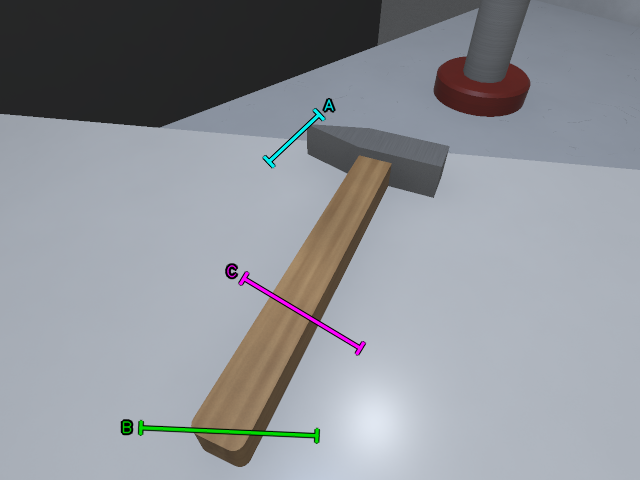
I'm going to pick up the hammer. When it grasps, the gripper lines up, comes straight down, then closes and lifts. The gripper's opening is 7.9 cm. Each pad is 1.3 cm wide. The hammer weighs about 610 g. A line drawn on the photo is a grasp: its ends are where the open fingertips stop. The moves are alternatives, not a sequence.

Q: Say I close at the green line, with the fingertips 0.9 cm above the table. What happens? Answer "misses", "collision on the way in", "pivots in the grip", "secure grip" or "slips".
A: pivots in the grip

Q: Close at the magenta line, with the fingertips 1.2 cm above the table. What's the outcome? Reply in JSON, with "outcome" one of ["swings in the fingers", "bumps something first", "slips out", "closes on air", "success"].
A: {"outcome": "swings in the fingers"}
